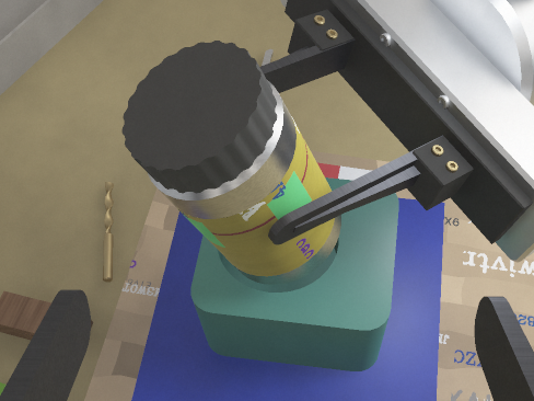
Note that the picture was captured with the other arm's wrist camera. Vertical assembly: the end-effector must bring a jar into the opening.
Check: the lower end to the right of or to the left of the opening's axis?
right
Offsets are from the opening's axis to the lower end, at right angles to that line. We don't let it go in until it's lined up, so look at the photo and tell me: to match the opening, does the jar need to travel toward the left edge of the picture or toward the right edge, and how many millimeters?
Toward the left edge, 3.1 mm
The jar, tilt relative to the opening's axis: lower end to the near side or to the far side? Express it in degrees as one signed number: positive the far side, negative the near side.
+1.2
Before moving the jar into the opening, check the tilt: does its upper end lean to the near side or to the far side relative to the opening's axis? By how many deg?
1.2 degrees to the near side
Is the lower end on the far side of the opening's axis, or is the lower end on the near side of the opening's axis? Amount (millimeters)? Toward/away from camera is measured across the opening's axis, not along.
4.1 mm to the near side
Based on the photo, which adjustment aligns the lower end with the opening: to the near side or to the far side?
far side
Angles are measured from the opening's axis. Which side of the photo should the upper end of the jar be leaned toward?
The right.
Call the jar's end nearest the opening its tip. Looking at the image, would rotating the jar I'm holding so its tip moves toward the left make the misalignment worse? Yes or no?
No
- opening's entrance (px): x=277, y=238
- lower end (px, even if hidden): x=285, y=231
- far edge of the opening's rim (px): x=274, y=188
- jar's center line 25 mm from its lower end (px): x=260, y=198
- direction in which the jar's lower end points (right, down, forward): [0.33, 0.36, 0.87]
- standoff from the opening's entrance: 10.9 mm
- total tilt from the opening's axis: 19.4 degrees
